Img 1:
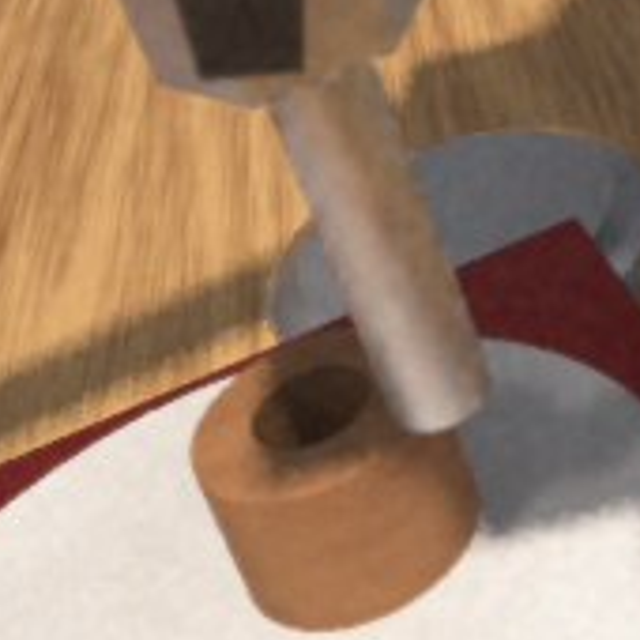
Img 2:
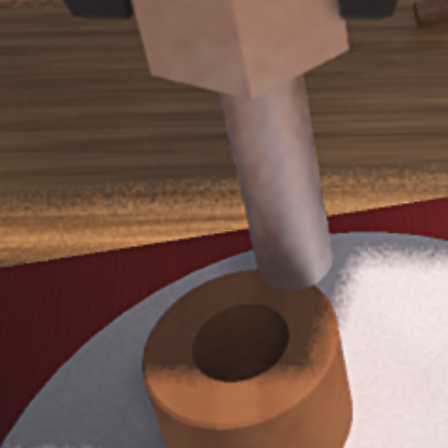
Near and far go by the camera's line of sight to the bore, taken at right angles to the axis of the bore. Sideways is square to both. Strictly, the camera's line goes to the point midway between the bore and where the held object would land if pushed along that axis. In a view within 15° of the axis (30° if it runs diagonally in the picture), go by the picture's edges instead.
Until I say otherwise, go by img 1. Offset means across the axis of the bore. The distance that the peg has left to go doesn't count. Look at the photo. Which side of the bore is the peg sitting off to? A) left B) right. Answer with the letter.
B

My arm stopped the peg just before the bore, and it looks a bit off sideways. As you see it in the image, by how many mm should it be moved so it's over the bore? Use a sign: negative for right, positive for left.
+10.5 mm

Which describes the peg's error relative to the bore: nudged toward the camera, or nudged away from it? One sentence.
It's nudged toward the camera.
